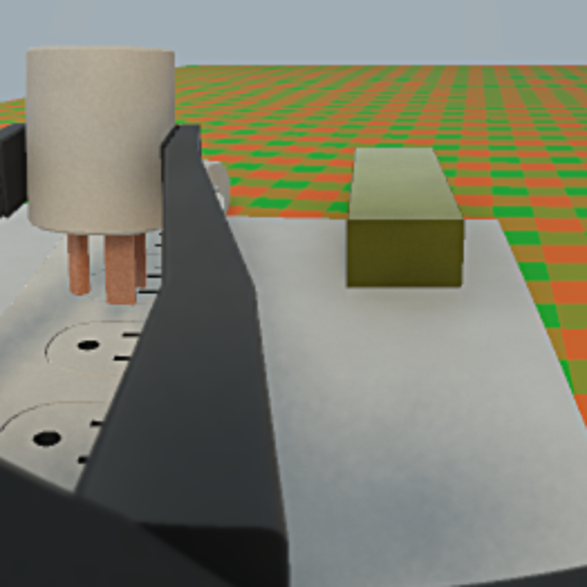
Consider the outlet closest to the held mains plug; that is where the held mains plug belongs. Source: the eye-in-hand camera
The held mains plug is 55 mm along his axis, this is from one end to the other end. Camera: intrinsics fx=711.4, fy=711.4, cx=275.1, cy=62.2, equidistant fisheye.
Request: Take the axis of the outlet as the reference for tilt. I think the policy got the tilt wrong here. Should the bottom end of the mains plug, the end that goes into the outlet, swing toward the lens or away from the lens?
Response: away

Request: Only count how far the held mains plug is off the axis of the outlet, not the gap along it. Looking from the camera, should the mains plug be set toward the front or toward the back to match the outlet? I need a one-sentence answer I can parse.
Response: It should be set toward the back.

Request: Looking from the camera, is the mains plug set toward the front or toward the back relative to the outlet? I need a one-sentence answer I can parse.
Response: It is set toward the front.

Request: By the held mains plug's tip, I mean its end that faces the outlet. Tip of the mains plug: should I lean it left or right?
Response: Right.

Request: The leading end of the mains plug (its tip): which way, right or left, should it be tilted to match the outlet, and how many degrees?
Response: Right, 3°
